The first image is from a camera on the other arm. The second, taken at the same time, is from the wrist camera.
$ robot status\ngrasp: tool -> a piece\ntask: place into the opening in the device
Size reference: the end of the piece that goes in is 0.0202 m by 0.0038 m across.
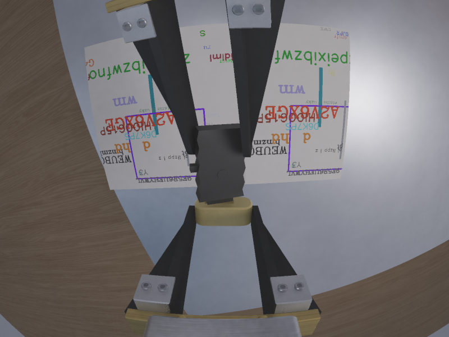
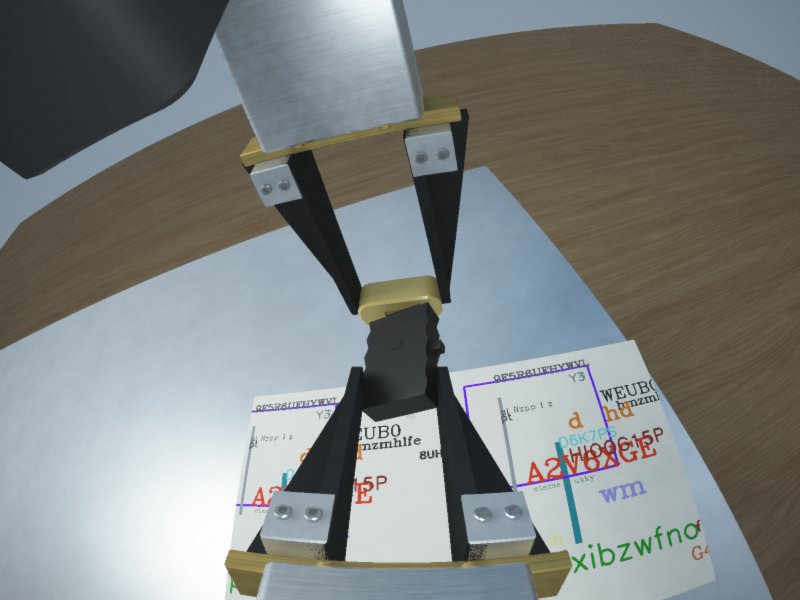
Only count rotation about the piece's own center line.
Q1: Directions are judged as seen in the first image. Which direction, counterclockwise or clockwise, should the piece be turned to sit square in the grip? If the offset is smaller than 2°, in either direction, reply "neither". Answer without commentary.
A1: Clockwise

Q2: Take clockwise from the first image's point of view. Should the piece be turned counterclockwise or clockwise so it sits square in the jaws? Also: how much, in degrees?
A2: Clockwise, 29°
